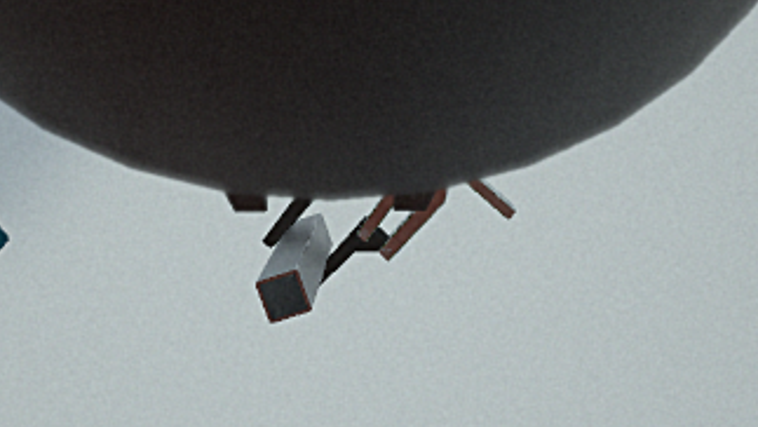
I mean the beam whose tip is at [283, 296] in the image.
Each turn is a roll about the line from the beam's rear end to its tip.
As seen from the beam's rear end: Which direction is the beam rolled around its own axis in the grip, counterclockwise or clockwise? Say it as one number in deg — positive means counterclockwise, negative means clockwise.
30
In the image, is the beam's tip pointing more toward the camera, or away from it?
toward
